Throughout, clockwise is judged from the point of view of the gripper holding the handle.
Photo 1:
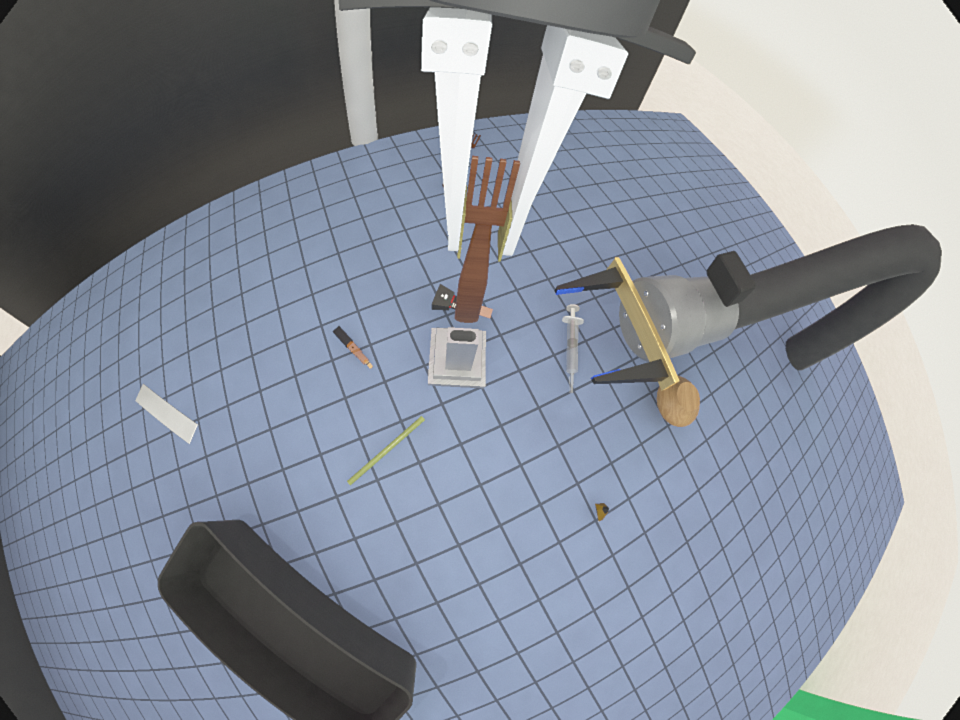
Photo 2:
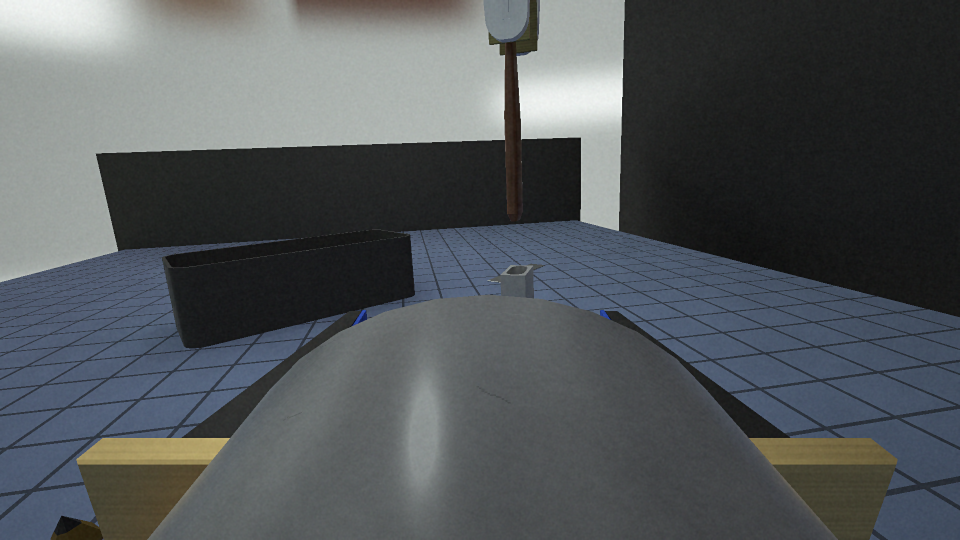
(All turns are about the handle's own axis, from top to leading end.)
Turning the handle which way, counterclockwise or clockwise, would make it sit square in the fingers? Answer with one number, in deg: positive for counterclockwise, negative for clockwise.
0

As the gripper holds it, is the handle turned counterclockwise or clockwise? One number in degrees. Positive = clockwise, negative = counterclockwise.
0
